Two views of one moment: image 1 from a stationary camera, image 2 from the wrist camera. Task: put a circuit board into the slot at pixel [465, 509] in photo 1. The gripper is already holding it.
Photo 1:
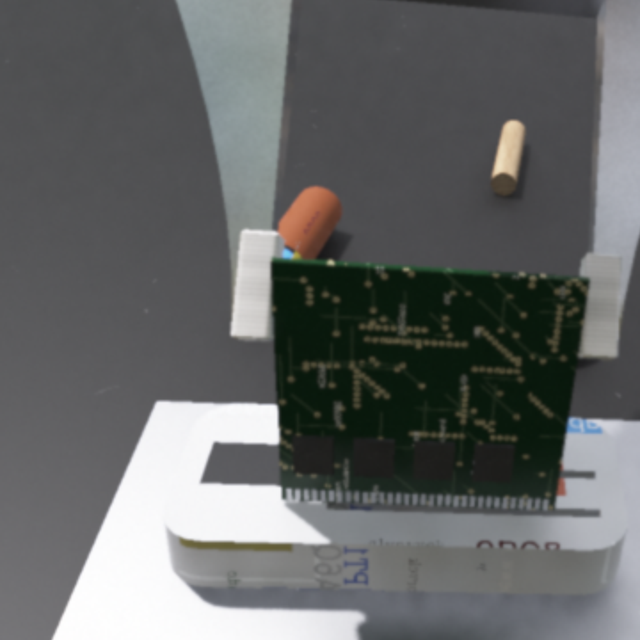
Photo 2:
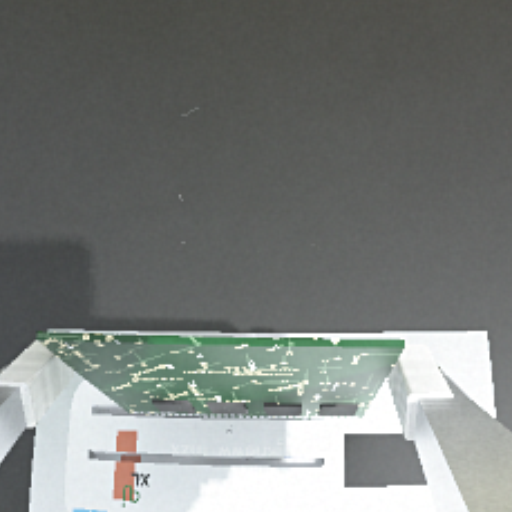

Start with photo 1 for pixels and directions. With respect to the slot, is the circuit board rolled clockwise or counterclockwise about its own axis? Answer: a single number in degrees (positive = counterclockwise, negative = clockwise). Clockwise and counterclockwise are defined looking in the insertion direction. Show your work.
Across its lower end, its midline runs from (287, 498) to (549, 508)
Matched to the slot, that would run from (286, 499) to (549, 507)
So it's rolled about 1° clockwise
=> -1
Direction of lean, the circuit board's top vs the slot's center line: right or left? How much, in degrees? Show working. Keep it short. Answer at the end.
Lower end at (420, 503)
50 mm back along its center line: (428, 339)
If it were straight, that would be at (428, 339)
The difference has a component of 0.0 px right
At about 4.59 px/mm, that's 0.0 / 4.59 = 0.0 mm
Its top leans asin(0.0 / 50) = 0° that way
=> 0°
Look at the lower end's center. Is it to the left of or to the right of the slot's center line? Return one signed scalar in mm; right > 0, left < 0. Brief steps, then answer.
Lower end at (420, 503), slot at (465, 509)
Gap along the axis ≈ 1.1 mm
Pushed straight in, it lands at (419, 506)
Its miss has a component of 46.0 px left
Scale that way ≈ 4.07 px/mm
Offset = 46.0 / 4.07 = 11.3 mm
=> -11.3
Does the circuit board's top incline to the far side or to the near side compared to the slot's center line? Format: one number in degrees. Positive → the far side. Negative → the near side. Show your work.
Lower end at (420, 503)
50 mm back along its center line: (428, 339)
If it were straight, that would be at (428, 339)
The difference has a component of 0.0 px to the near side
At about 2.75 px/mm, that's 0.0 / 2.75 = 0.0 mm
Its top leans asin(0.0 / 50) = 0° that way
=> 0
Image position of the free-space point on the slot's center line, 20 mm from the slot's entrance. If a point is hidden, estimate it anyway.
(471, 449)
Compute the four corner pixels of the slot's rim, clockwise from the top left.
(327, 500), (599, 509), (601, 517), (326, 509)
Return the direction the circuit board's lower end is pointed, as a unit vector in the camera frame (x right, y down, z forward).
[-0.11, 0.85, 0.51]
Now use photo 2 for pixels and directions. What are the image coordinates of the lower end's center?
(243, 415)
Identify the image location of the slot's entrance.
(204, 413)
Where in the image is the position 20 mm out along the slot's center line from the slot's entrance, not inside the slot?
(193, 398)
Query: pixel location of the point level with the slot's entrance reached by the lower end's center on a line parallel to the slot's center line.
(244, 415)
